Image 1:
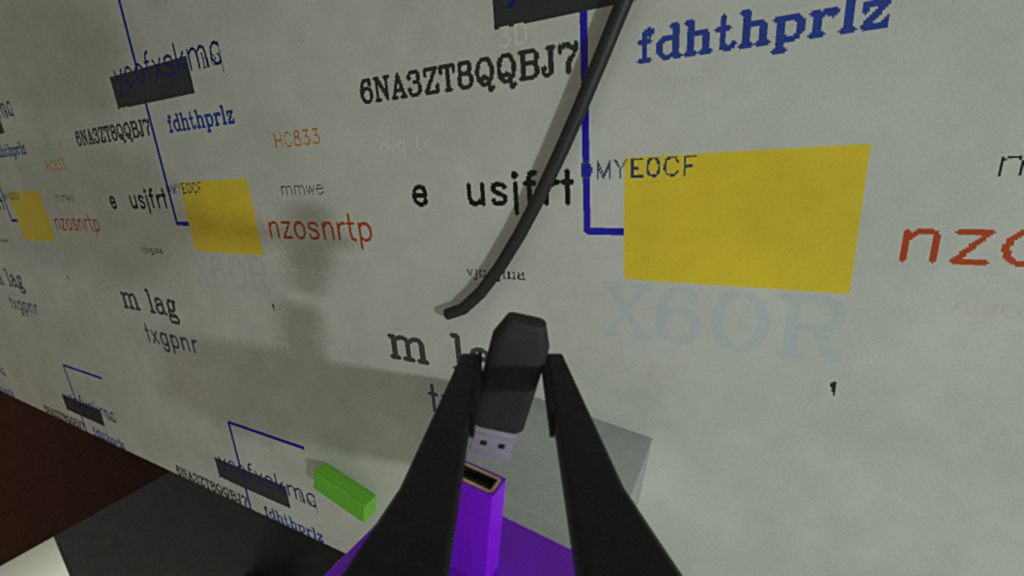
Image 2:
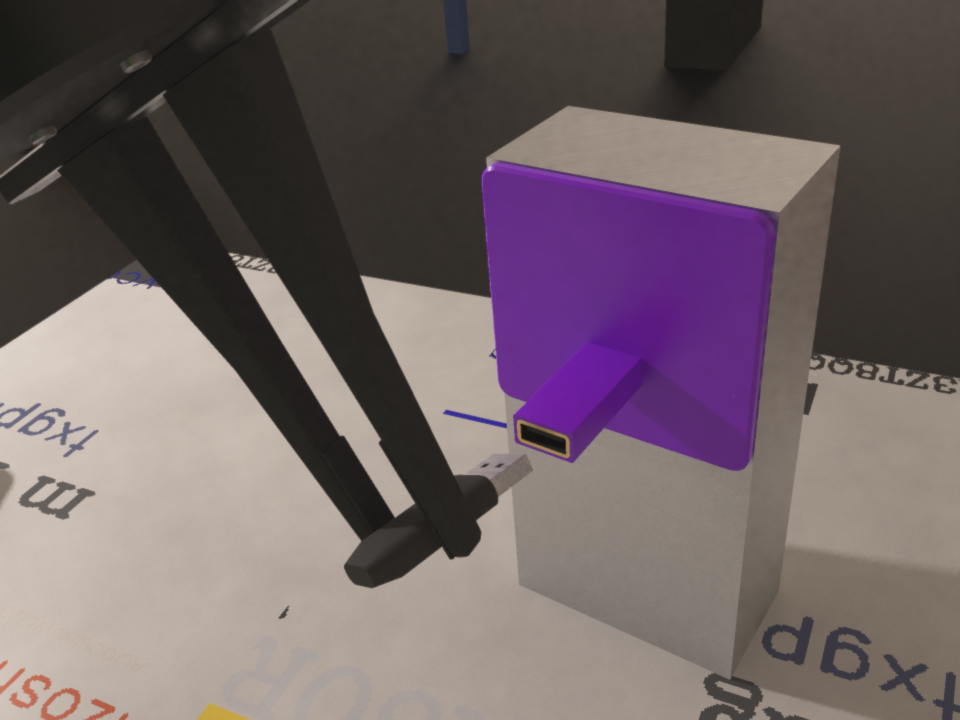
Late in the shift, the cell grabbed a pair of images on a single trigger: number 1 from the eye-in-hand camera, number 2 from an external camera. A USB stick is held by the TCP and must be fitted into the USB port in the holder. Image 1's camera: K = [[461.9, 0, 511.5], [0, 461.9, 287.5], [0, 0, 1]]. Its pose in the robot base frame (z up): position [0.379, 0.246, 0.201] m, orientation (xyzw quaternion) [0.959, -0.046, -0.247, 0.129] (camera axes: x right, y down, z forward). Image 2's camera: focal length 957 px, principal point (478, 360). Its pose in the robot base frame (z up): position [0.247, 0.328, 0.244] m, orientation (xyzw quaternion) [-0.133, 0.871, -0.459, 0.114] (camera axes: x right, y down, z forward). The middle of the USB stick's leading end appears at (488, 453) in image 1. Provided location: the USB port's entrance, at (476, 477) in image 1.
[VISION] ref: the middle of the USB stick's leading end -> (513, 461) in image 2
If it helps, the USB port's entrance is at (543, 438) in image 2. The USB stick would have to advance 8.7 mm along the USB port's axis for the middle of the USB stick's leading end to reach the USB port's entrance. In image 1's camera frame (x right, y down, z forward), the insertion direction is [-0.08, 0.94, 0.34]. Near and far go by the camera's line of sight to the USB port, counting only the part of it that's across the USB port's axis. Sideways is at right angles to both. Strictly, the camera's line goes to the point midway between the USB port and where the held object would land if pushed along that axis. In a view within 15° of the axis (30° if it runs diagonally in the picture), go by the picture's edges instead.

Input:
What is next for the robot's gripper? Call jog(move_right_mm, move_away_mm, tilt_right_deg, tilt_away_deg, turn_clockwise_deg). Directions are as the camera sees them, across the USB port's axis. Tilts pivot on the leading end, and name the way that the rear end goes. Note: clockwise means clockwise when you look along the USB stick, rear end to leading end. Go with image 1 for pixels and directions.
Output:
jog(-3.1, -0.1, -9, 5, 28)
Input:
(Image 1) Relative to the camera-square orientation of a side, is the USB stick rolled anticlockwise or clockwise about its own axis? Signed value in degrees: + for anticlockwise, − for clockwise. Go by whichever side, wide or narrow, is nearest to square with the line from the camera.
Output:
8
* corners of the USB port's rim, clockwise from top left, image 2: (520, 422), (565, 438), (566, 455), (521, 438)
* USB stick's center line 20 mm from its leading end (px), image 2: (450, 507)
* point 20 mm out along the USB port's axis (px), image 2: (495, 489)
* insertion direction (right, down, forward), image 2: [0.56, -0.49, 0.66]
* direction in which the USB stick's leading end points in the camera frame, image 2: [0.70, -0.44, 0.56]
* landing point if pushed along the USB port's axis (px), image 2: (533, 440)
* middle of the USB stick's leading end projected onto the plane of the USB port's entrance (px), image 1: (486, 477)
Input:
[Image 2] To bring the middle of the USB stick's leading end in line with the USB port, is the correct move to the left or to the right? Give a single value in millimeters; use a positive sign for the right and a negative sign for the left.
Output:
1.3
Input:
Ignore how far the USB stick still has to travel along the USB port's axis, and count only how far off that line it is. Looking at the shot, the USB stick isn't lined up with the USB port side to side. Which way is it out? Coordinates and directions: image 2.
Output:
Left
